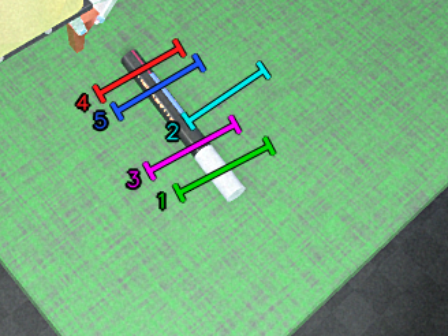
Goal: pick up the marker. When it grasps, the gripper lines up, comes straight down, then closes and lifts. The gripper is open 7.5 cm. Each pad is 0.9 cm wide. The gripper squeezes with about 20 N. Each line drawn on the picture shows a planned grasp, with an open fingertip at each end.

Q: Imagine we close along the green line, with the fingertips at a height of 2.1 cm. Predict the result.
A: The fingers miss it, and close on air.
